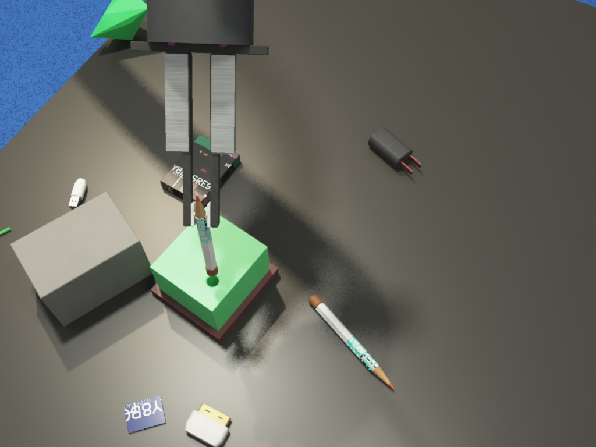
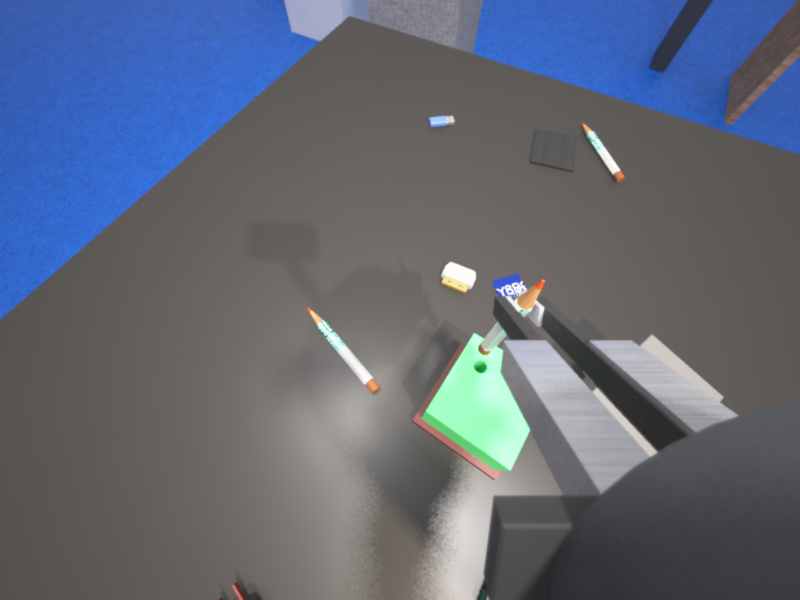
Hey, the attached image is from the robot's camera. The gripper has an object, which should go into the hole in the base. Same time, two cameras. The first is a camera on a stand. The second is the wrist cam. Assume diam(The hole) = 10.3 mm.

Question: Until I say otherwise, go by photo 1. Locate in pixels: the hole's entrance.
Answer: [212, 280]

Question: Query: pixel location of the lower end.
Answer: [212, 271]

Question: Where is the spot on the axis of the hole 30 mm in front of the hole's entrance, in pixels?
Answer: [208, 265]

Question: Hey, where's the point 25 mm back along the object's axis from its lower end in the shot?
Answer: [209, 256]

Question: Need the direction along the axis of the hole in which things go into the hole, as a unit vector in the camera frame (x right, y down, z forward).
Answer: [0.01, 0.49, 0.87]

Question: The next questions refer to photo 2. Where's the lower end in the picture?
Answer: [484, 349]

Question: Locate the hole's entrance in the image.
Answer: [480, 366]

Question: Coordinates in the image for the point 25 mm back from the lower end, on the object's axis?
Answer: [492, 339]

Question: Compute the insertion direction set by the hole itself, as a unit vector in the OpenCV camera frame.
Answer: [-0.01, 0.44, 0.90]

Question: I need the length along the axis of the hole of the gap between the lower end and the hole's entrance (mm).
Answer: 28.6

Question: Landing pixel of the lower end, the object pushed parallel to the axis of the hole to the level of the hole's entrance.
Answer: [475, 360]

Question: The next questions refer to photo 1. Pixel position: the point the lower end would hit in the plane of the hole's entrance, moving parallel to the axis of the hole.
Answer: [216, 286]

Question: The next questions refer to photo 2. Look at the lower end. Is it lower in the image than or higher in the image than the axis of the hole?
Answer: higher

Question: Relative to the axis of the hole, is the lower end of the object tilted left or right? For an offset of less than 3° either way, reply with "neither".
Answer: neither

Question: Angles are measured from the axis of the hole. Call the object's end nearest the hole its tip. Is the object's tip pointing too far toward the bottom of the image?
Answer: No

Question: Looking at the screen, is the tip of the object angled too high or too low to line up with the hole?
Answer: Too high

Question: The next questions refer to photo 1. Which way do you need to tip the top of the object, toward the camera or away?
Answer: toward

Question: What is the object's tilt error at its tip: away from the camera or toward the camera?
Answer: The tip is off by 2° toward the camera.
